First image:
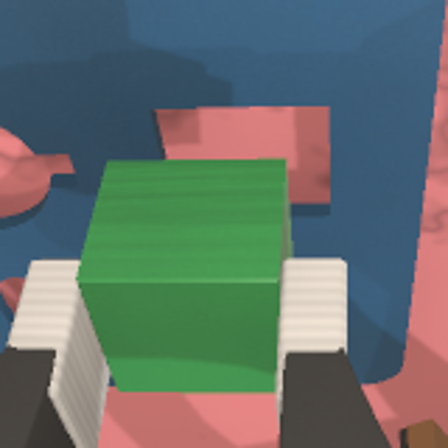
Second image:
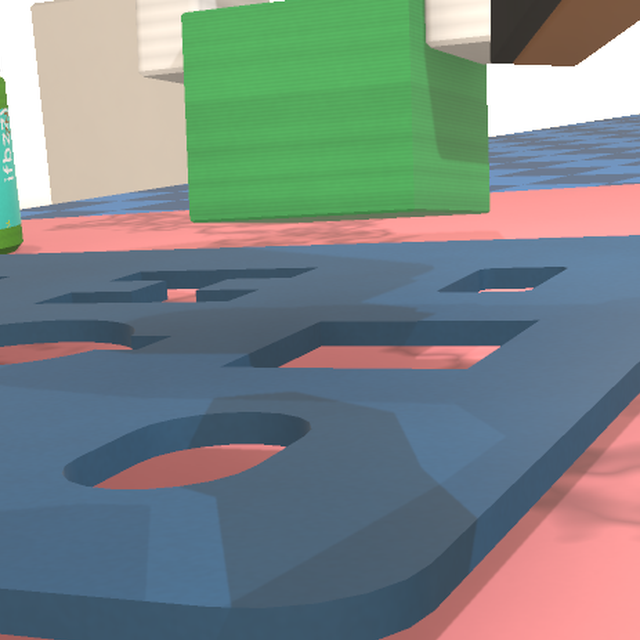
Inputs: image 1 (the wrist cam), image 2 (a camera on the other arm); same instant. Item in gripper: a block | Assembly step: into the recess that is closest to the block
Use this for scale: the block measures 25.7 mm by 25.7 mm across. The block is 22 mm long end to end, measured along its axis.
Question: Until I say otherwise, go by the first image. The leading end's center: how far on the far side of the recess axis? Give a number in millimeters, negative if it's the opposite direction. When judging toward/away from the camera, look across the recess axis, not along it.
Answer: -2.3

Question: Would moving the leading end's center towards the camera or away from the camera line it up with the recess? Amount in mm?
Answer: 2.3 mm away

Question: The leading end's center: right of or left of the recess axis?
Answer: left

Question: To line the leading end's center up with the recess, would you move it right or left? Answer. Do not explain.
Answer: right

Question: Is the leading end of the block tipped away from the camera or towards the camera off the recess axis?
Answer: away

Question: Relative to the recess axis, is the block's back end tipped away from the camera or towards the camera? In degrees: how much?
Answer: 6.8 degrees towards

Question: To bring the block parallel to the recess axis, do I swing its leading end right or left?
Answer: left

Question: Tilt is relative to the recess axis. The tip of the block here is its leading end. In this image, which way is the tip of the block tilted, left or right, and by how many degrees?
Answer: Right, 1.7 degrees
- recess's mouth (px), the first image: (246,166)
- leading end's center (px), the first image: (205,221)
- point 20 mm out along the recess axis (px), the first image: (238,268)
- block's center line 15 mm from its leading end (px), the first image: (195,299)
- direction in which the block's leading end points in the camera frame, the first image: [-0.02, -0.74, 0.67]
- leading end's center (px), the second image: (345,218)
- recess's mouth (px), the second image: (385,342)
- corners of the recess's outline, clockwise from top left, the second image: (219,367), (320,321), (539,320), (466,369)
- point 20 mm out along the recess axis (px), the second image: (373,160)
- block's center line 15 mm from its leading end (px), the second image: (340,82)
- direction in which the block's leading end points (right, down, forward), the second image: [0.04, 0.99, 0.09]
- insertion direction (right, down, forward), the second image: [0.08, 0.98, 0.21]
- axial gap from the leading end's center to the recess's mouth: 13.6 mm
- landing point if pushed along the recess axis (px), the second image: (353,337)
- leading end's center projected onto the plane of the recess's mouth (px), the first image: (213,154)
